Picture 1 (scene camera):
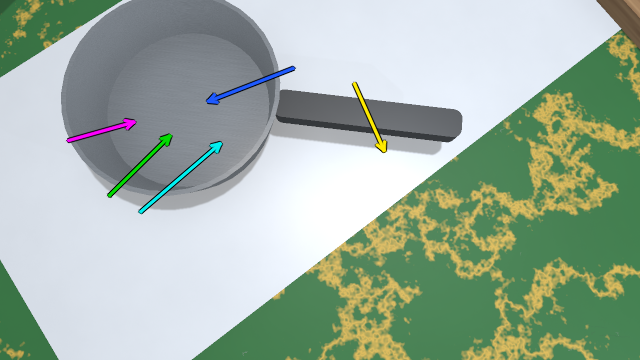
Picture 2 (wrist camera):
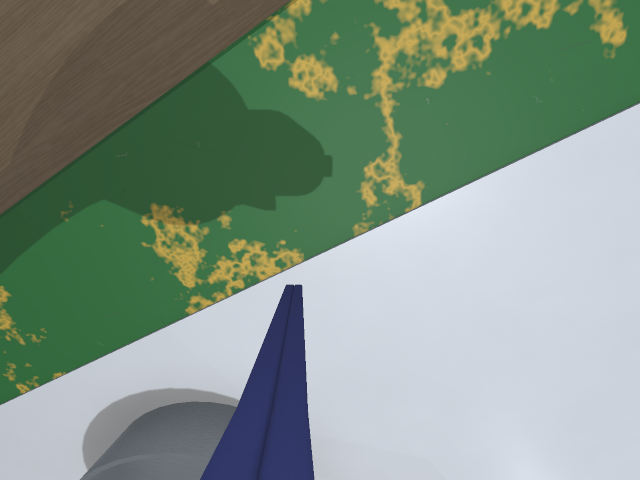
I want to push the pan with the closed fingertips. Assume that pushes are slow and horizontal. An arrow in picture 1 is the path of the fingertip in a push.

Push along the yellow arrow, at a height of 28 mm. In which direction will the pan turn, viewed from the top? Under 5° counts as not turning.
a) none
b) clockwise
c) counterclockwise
b

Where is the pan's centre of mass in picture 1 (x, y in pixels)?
[195, 103]
